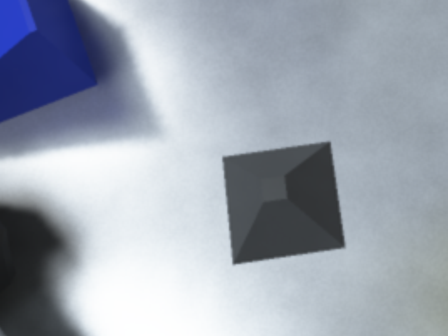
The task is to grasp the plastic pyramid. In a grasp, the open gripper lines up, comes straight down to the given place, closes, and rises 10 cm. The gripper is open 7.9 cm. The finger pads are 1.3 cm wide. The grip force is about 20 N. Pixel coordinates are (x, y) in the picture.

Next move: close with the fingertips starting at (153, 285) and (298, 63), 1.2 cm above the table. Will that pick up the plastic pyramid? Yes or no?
No
